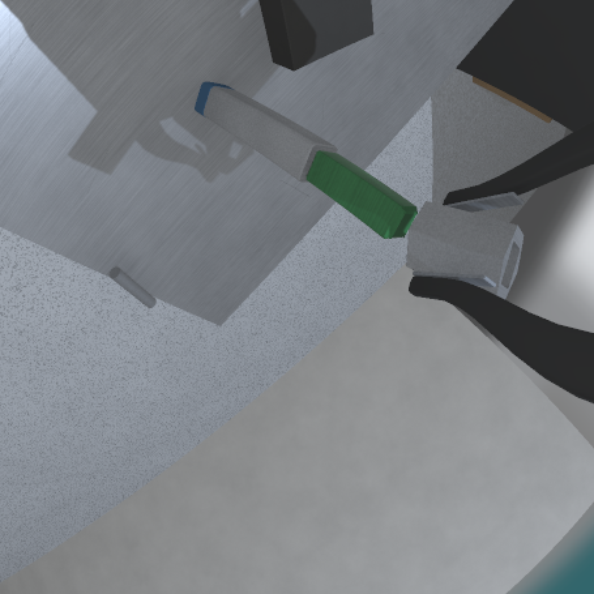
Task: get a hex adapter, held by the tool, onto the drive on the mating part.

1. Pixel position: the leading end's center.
[423, 237]
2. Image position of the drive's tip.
[404, 225]
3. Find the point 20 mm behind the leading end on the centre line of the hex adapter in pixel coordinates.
[476, 254]
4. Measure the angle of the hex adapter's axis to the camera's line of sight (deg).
65.4
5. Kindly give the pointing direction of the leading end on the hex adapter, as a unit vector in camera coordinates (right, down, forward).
[-0.58, -0.32, 0.75]
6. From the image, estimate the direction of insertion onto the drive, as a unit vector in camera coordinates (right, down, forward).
[-0.52, -0.62, 0.58]
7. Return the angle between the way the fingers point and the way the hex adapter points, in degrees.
35.7
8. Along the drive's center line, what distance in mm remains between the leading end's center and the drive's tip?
6.2 mm
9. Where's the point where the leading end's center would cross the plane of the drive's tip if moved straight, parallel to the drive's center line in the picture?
[409, 227]
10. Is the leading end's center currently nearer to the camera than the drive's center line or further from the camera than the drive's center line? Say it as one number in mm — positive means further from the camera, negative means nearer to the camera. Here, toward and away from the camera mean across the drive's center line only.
4.4
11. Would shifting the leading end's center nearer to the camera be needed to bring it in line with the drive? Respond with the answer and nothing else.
yes
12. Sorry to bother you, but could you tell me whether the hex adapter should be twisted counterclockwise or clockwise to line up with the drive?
Counterclockwise
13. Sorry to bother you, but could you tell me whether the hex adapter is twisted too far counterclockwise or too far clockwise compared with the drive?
Clockwise
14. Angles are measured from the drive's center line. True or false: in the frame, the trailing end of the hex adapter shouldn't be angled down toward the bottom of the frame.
False
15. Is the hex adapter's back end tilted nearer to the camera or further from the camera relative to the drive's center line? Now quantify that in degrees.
6.8° nearer
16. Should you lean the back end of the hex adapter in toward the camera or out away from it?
away
